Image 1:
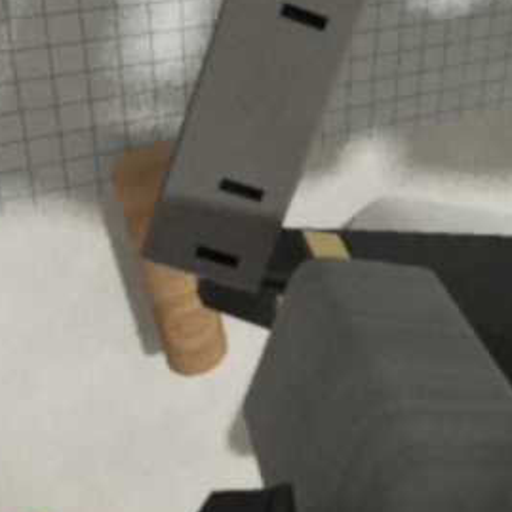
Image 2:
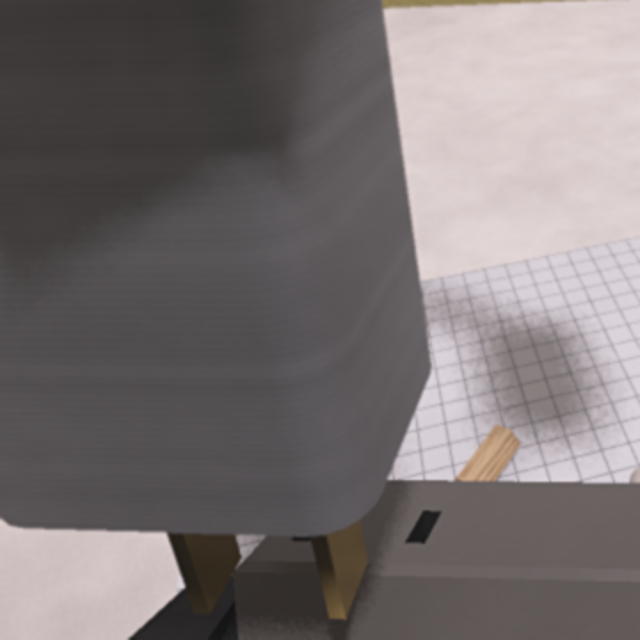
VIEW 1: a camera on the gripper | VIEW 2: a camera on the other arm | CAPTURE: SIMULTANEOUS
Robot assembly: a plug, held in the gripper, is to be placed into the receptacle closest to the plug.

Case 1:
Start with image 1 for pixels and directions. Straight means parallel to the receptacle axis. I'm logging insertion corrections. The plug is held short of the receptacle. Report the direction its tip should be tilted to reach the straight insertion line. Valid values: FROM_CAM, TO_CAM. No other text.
FROM_CAM
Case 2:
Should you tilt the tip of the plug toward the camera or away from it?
away
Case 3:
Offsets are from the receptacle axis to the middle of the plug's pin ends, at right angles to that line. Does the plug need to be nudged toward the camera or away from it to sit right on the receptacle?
Toward it
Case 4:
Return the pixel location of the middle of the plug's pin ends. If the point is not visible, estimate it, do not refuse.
(305, 267)
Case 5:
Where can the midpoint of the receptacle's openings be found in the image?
(229, 223)
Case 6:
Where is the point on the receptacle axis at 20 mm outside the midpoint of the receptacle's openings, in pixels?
(211, 293)
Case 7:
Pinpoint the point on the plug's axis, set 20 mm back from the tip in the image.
(342, 349)
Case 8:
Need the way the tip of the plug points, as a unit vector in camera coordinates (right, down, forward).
[-0.34, -0.39, 0.86]
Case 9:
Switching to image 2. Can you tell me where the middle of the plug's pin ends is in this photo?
(284, 589)
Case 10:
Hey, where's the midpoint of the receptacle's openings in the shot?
(368, 525)
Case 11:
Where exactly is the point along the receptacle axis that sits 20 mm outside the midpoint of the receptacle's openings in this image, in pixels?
(358, 351)
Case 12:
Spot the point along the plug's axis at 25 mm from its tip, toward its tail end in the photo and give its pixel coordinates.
(225, 369)
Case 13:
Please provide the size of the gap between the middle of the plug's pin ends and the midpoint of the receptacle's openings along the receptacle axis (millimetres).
1
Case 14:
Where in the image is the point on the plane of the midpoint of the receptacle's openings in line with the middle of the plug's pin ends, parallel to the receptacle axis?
(285, 600)
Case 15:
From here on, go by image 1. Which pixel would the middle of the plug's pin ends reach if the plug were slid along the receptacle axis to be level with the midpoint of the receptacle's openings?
(305, 264)
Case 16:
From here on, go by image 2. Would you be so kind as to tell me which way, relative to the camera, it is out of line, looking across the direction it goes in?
Toward the camera
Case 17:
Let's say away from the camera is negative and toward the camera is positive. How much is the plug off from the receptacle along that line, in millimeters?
+11 mm
